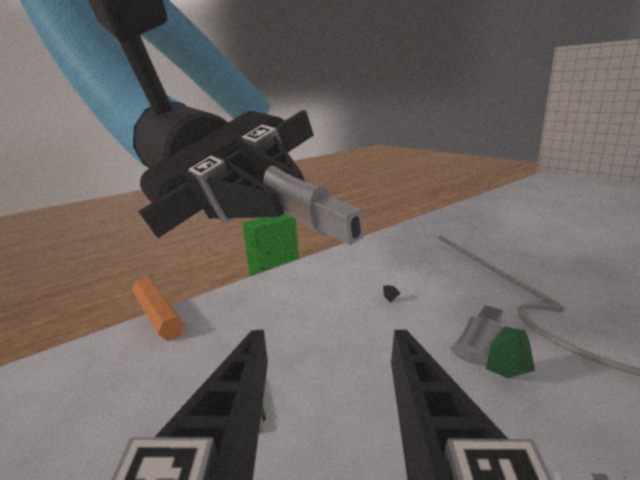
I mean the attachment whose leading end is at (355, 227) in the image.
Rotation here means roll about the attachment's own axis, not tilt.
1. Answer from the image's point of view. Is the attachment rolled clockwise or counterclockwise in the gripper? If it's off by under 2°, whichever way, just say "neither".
clockwise

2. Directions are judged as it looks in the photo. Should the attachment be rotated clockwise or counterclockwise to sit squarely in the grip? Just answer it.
counterclockwise

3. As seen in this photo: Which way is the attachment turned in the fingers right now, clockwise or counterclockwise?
clockwise
